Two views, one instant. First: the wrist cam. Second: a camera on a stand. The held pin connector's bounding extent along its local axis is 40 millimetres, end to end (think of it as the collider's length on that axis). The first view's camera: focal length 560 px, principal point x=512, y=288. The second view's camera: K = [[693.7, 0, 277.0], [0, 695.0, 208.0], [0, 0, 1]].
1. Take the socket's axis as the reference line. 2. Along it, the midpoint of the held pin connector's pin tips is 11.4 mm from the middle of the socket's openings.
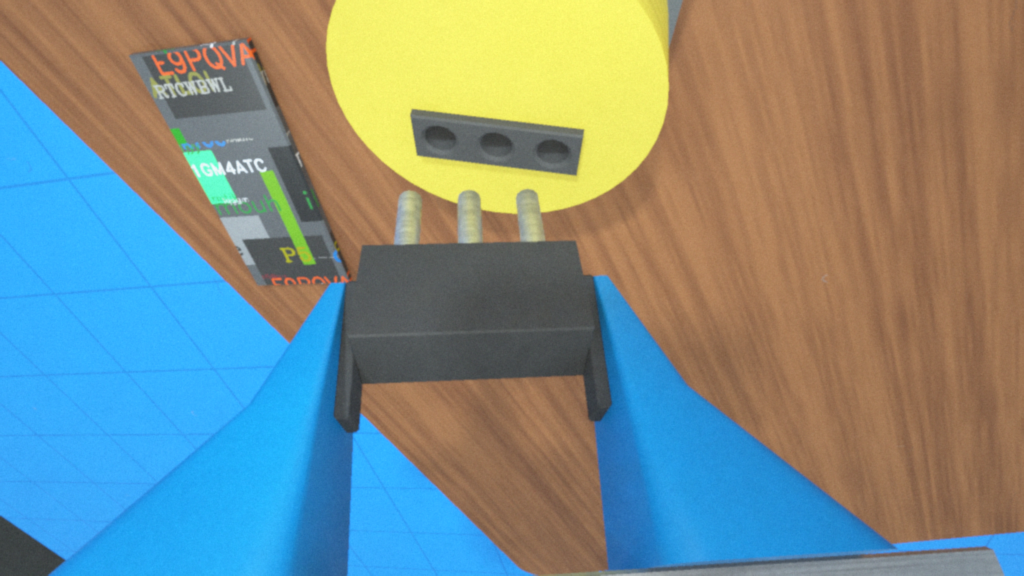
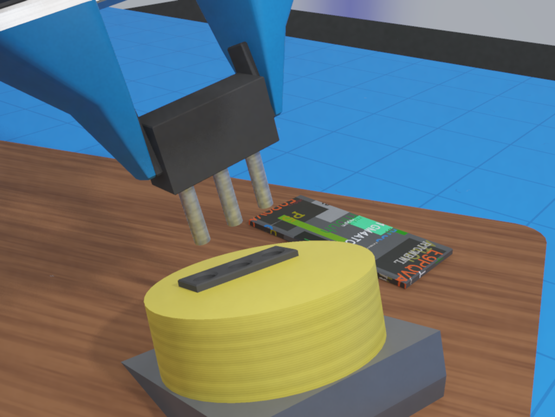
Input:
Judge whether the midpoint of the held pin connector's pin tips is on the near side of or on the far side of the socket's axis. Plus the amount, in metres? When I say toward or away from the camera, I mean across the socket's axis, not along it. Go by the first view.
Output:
0.0047 m to the far side
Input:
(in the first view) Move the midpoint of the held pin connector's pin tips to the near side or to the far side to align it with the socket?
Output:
Near side
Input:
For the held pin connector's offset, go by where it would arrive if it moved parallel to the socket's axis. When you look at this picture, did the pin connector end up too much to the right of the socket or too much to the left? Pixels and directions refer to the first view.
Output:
left
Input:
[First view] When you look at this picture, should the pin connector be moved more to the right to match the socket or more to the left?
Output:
right
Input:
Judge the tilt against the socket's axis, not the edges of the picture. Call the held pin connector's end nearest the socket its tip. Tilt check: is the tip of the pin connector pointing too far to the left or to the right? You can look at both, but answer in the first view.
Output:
left
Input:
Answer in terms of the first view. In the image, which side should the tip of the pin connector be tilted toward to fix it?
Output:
Right
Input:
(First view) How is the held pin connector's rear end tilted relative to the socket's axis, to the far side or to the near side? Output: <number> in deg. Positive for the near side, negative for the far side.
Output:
13
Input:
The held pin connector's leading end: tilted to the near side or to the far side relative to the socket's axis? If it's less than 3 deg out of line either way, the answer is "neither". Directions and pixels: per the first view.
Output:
Far side
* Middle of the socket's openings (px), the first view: x=495, y=147
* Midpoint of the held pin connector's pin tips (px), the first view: x=469, y=198
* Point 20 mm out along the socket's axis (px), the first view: x=478, y=221
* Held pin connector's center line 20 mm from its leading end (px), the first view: x=471, y=267
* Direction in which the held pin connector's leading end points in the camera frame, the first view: [-0.07, -0.73, 0.68]
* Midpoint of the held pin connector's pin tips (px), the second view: x=235, y=222
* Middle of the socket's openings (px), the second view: x=238, y=263
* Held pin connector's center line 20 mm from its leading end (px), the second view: x=217, y=163
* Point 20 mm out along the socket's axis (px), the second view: x=226, y=198
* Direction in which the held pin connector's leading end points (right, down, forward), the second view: [0.23, 0.86, 0.45]
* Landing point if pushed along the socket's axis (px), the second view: x=242, y=258
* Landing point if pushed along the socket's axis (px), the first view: x=478, y=159
